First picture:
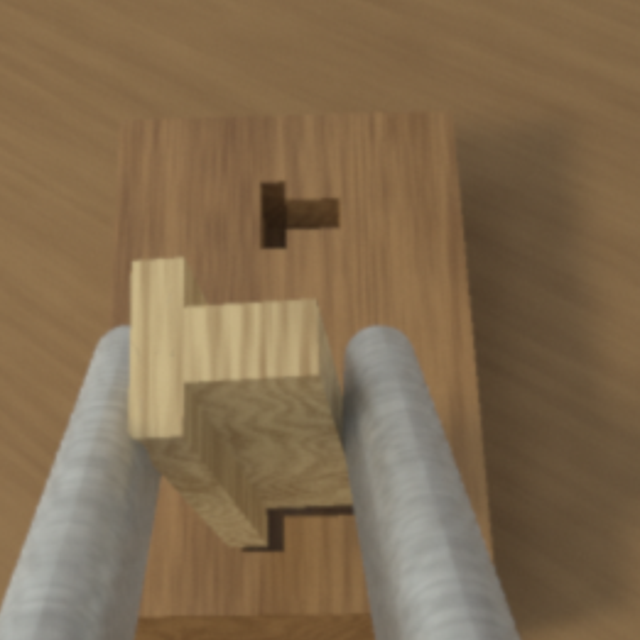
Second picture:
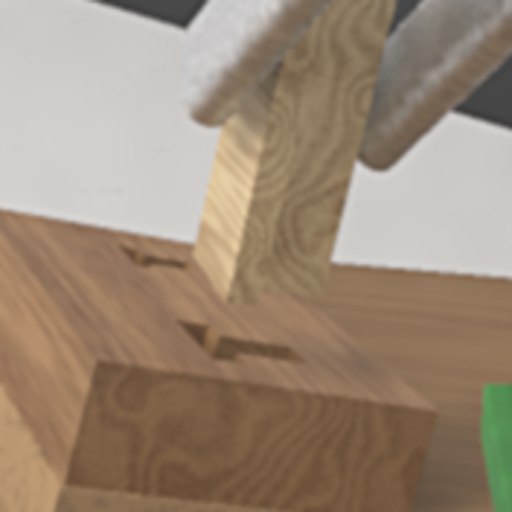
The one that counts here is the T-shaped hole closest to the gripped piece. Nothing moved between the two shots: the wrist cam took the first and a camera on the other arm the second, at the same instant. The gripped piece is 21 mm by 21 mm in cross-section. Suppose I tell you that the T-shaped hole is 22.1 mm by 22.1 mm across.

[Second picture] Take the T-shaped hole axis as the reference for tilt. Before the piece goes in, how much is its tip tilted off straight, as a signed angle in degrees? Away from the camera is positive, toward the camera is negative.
+9°

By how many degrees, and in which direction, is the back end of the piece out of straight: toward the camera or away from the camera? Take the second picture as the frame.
9°, toward the camera

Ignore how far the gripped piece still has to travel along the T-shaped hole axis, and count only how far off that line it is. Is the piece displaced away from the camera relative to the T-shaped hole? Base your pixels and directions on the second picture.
No

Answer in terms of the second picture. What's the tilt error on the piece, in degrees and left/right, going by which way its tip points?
2° right

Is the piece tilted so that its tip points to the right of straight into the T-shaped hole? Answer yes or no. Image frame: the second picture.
yes

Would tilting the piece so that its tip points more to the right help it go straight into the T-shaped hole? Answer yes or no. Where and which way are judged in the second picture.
no
